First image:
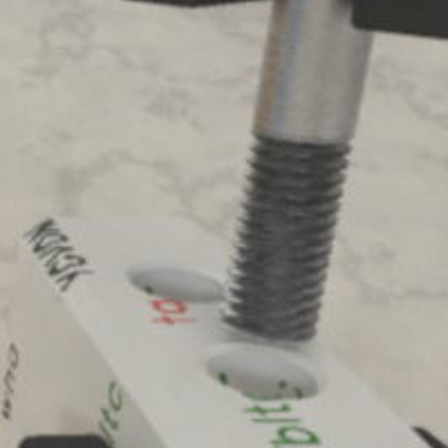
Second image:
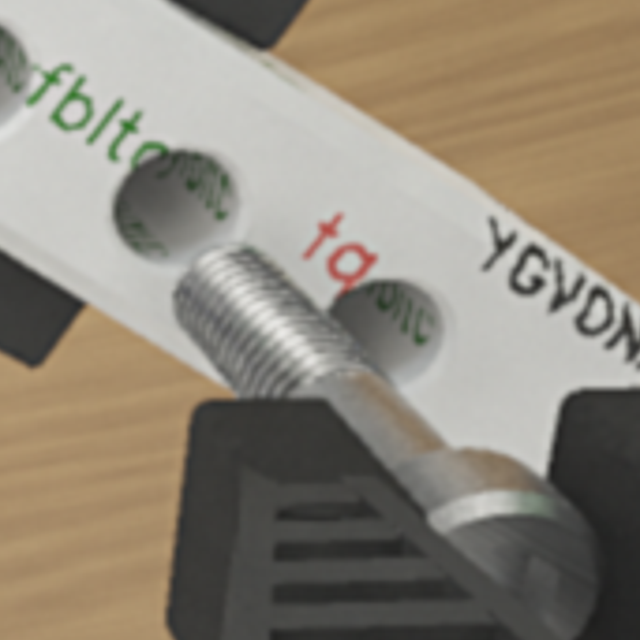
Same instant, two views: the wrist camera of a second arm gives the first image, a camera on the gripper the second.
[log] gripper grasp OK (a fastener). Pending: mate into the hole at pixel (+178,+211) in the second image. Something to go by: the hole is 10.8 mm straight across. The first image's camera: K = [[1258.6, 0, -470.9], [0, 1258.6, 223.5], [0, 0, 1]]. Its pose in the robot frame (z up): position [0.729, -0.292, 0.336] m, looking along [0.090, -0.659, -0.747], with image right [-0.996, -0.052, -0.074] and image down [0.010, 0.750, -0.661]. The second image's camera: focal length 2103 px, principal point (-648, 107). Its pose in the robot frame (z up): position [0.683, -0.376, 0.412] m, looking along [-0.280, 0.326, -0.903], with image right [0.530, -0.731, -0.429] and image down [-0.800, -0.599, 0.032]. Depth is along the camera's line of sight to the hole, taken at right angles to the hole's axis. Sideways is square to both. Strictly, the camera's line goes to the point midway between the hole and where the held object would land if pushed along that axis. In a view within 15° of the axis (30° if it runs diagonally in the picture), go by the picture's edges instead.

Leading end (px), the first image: (265, 330)
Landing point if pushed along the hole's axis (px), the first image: (264, 335)
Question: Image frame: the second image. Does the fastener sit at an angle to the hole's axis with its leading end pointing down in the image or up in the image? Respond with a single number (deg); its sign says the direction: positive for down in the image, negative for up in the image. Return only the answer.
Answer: -5
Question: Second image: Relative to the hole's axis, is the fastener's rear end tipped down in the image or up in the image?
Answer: Down
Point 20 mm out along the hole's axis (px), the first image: (298, 200)
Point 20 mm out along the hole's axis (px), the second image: (255, 295)
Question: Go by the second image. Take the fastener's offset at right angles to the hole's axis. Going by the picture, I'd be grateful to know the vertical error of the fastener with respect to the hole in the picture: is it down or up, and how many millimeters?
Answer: Down, 7.1 mm
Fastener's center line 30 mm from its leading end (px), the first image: (313, 69)
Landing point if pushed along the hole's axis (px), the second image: (224, 289)
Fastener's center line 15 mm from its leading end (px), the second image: (298, 374)
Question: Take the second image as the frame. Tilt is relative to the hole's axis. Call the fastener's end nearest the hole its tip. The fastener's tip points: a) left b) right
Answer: a
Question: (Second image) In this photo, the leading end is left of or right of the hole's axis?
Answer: Right
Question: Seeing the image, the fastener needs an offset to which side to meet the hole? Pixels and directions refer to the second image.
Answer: The left
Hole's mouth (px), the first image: (262, 369)
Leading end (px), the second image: (226, 292)
